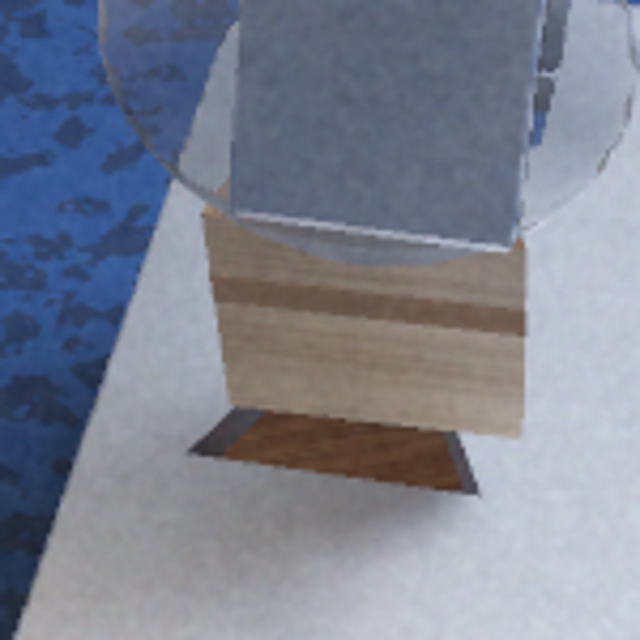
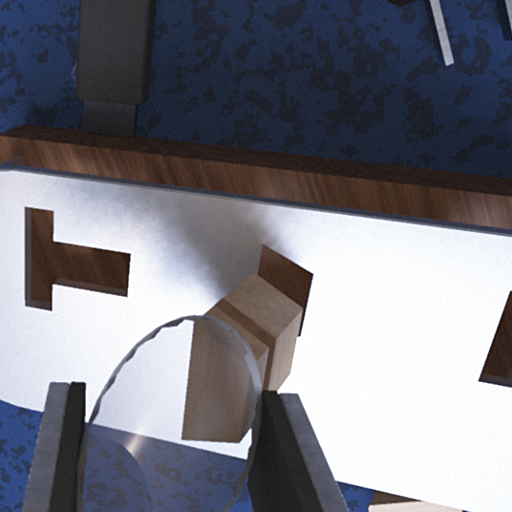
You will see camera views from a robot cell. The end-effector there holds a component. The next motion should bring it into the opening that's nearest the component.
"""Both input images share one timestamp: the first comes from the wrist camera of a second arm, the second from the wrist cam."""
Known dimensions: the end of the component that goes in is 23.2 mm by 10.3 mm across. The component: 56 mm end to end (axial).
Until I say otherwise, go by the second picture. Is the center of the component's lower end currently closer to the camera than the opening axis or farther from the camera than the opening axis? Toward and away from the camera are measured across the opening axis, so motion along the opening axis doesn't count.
farther

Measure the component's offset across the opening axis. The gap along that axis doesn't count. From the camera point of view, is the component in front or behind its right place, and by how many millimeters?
Behind, 3.1 mm

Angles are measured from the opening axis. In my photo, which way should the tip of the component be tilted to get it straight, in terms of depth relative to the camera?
Toward the camera

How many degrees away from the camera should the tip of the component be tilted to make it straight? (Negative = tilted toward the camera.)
-3°

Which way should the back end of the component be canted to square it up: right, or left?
It should be canted right.

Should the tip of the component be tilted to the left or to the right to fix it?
The tip should be tilted to the left.
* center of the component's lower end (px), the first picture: (386, 368)
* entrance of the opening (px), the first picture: (345, 429)
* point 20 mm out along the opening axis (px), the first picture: (352, 229)
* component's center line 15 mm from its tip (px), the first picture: (379, 261)
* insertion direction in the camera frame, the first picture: [-0.02, 0.61, 0.79]
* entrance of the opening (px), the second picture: (280, 301)
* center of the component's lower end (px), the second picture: (272, 331)
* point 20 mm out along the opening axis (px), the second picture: (278, 350)
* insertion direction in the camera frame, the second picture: [0.27, -0.36, 0.89]
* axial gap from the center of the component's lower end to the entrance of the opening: 7.7 mm
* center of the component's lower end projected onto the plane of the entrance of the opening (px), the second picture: (273, 314)
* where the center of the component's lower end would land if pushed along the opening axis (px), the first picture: (382, 442)
